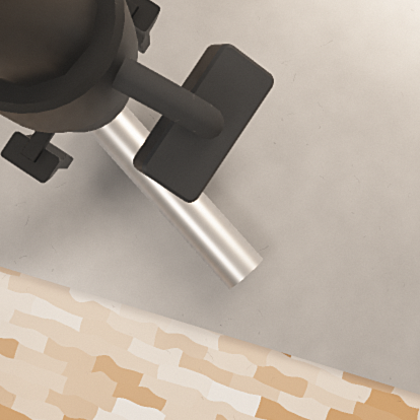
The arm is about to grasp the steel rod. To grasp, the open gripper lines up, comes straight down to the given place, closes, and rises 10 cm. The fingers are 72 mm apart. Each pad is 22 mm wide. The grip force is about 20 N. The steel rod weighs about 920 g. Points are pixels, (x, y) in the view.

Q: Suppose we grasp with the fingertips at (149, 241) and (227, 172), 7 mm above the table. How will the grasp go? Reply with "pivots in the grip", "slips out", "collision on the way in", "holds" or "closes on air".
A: holds
